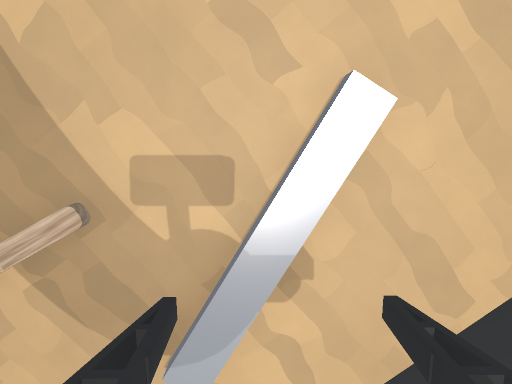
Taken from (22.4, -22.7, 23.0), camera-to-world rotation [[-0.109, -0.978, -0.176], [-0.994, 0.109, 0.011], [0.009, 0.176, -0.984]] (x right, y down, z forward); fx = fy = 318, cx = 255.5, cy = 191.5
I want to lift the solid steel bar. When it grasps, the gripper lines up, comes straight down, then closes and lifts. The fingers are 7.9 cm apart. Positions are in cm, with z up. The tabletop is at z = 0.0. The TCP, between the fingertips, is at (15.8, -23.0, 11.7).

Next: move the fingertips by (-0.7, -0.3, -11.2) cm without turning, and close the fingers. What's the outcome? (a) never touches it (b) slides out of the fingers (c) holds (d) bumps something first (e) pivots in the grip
e

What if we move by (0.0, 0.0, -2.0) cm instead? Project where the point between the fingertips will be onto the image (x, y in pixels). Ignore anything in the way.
(275, 283)

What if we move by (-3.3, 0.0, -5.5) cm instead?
(277, 308)
